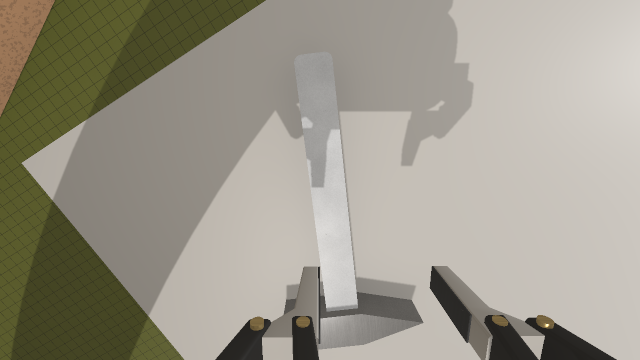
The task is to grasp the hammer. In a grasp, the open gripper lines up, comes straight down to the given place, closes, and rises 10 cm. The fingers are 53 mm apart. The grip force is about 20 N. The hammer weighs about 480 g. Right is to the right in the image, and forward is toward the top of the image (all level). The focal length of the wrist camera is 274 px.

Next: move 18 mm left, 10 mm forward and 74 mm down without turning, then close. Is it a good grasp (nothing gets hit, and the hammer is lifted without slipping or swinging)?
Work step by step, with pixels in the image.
Open fingertips: [294, 209] and [366, 209]
Their height above the table: 7 mm
Way in: clear.
The fingers overlap it by 12 mm from their tips.
Width at the pads: 24 mm
Once gripped, the pads press on it about 5° from head-on.
Weight: about 480 g
Center of mass: [337, 307], 77 mm horizontally from the middle of where it's gripped
That's more twist than the pads can resist.
Answer: No
